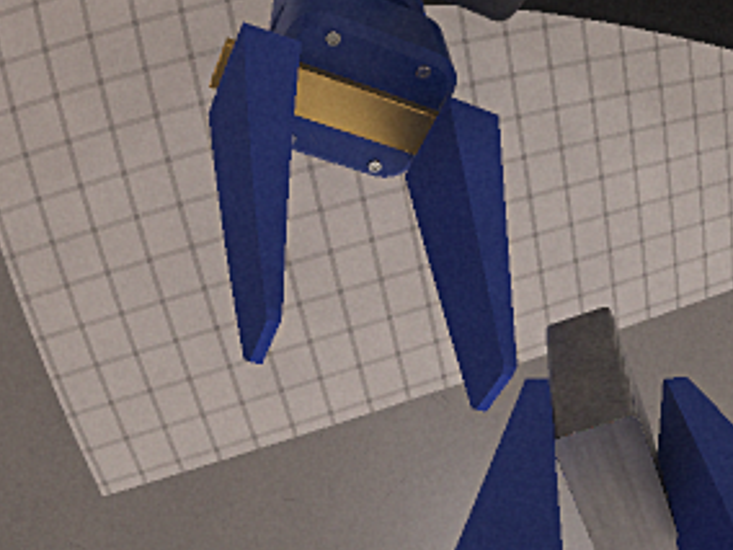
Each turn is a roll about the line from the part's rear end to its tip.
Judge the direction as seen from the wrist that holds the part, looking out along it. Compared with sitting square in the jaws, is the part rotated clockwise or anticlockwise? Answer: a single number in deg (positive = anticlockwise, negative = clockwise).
20
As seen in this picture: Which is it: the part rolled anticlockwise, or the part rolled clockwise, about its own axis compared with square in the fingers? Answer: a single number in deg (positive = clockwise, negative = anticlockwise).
-20
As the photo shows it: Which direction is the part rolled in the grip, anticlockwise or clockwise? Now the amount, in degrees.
anticlockwise, 20°
